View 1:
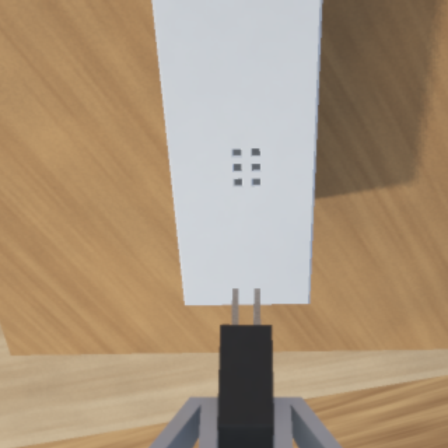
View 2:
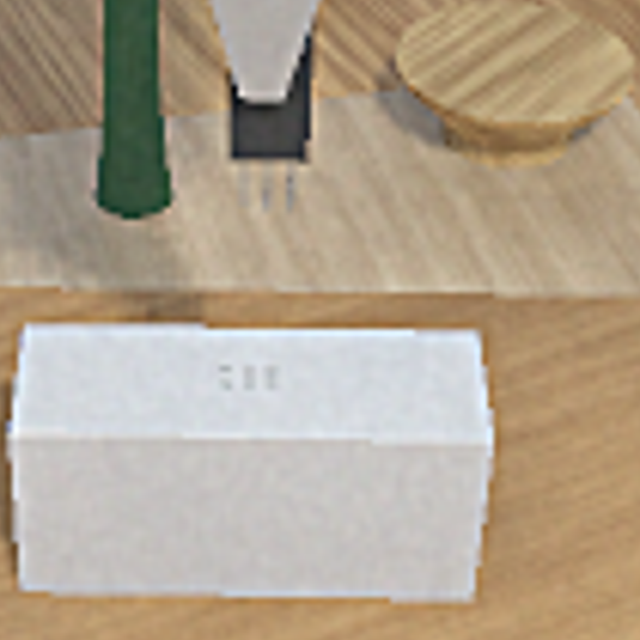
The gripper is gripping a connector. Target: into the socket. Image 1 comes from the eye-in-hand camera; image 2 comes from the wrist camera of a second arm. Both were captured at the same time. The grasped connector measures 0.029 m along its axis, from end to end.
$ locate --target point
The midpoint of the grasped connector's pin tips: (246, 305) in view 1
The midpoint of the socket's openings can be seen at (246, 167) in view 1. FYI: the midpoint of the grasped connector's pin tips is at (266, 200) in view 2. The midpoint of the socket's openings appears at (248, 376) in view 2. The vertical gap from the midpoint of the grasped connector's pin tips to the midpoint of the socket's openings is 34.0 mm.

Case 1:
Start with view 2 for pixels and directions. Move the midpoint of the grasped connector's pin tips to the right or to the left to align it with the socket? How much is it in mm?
1.9 mm left

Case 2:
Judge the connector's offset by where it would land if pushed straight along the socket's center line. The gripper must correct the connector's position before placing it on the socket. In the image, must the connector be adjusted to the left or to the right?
To the left

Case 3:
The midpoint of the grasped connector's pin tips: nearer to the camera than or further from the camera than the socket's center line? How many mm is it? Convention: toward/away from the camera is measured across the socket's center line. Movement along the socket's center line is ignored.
0.0 mm

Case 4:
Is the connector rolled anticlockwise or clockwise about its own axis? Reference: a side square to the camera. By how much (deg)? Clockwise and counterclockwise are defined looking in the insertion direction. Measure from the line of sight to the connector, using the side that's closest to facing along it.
Hard to tell from this view: somewhere between 24.0° clockwise and 21.0° anticlockwise. A closer look or another angle would help.
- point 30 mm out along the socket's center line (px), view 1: (246, 280)
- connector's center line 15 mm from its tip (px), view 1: (246, 376)
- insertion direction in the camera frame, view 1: [-0.01, -0.74, 0.67]
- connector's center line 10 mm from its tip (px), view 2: (268, 143)
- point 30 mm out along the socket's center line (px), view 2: (253, 221)
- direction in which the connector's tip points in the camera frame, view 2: [0.00, 0.76, 0.65]
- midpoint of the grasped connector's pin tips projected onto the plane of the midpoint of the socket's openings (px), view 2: (260, 376)
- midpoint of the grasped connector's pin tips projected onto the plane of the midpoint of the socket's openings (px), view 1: (246, 175)
